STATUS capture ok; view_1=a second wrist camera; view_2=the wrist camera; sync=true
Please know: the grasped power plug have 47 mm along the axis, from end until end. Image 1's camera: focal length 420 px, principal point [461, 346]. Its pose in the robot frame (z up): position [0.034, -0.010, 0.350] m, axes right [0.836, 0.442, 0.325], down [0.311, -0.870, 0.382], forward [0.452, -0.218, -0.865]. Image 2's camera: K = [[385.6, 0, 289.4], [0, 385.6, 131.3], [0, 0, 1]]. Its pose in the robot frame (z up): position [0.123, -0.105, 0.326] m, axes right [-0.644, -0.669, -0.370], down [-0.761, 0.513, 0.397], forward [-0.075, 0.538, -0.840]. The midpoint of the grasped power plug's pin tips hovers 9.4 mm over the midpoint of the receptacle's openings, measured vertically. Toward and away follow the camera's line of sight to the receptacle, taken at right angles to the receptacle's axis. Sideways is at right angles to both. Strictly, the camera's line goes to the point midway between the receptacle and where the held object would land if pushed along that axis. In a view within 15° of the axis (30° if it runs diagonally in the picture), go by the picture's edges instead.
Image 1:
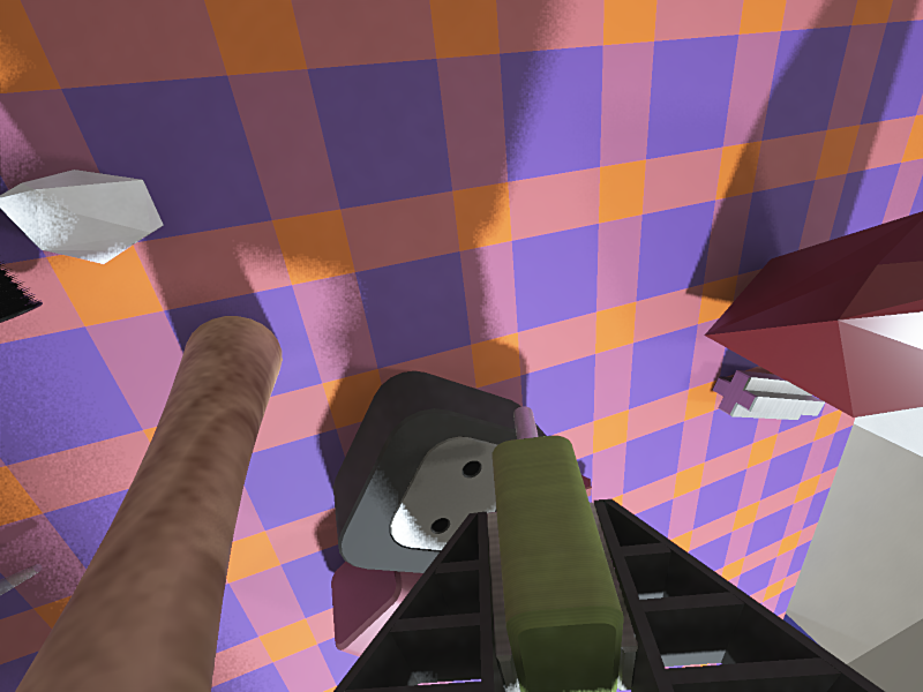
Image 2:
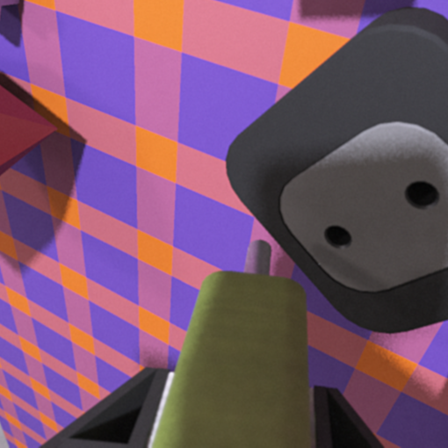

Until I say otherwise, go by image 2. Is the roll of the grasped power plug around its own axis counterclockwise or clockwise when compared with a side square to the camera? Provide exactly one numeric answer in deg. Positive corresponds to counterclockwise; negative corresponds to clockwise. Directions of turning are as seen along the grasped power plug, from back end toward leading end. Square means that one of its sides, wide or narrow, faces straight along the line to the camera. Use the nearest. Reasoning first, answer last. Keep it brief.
Across its leading end, its midline runs from [244, 285] to [265, 287]
Square to the camera, that would run from [244, 285] to [265, 287]
So it's rolled about 0°
=> 0

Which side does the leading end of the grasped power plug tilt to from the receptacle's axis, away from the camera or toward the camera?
away

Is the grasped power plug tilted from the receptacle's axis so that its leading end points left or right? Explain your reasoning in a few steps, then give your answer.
Leading end at [254, 286]
20 mm back along its center line: [240, 389]
If it were straight, that would be at [195, 384]
The difference has a component of 43.7 px right
At about 6.82 px/mm, that's 43.7 / 6.82 = 6.4 mm
Its back end leans asin(6.4 / 20) = 19° that way, so its leading end points left
=> left

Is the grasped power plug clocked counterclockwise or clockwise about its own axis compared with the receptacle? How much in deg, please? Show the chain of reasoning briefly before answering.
Across its leading end, its midline runs from [244, 285] to [265, 287]
Matched to the receptacle, that would run from [247, 280] to [262, 292]
So it's rolled about 39° counterclockwise
=> counterclockwise, 39°

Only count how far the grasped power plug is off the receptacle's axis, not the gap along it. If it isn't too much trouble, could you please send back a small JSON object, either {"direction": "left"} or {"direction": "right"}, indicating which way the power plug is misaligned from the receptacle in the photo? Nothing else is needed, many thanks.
{"direction": "left"}

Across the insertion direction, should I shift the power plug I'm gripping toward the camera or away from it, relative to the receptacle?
I should shift it toward the camera.

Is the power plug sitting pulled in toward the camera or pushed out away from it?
Pushed out away from the camera, 21.1 mm.

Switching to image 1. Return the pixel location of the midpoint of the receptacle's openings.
[455, 498]

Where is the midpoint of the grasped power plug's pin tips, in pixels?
[526, 442]

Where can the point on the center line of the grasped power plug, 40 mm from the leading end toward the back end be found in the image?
[559, 631]

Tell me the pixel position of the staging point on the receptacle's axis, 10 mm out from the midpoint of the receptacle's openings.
[468, 526]

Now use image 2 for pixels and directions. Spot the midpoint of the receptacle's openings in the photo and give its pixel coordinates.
[376, 217]

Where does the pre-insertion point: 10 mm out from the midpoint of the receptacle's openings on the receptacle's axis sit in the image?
[365, 254]

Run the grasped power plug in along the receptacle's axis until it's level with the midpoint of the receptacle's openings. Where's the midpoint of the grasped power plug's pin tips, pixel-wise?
[274, 254]

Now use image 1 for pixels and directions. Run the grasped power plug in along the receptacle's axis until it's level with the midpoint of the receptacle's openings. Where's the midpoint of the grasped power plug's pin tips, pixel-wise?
[509, 420]
